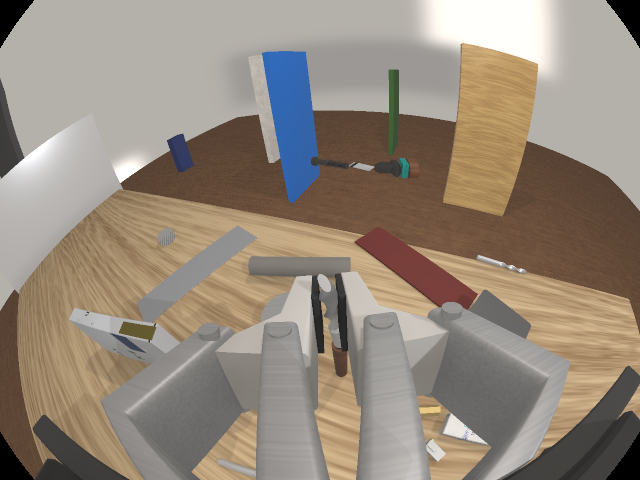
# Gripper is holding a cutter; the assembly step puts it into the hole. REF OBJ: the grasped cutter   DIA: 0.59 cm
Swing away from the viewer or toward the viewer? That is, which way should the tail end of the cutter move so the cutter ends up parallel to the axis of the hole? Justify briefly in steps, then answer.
If it were straight, the cutter would be seen about 23° from end-on
It's seen about 13° from end-on
Its tail end leans 23 - 13 = 10° toward the viewer, so its lower end points away from the viewer
Answer: away

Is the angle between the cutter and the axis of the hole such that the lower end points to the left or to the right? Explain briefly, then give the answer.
Lower end at (339, 342)
50 mm back along its center line: (330, 309)
If it were straight, that would be at (335, 286)
The difference has a component of 5.8 px to the left
At about 3.0 px/mm, that's 5.8 / 3.0 = 1.9 mm
Its tail end leans asin(1.9 / 50) = 2° that way, so its lower end points to the right
Answer: right

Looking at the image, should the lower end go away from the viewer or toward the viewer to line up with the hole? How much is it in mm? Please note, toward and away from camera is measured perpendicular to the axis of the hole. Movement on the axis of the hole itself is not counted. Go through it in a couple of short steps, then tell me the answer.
Lower end at (339, 342), hole at (339, 344)
Gap along the axis ≈ 9.8 mm
Pushed straight in, it lands at (340, 349)
Its miss has a component of 5.2 px toward the viewer
Scale that way ≈ 1.61 px/mm
Offset = 5.2 / 1.61 = 3.2 mm
Answer: 3.2 mm away

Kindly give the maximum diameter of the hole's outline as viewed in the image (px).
11

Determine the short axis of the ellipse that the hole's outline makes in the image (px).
10

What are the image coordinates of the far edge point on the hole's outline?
(339, 339)
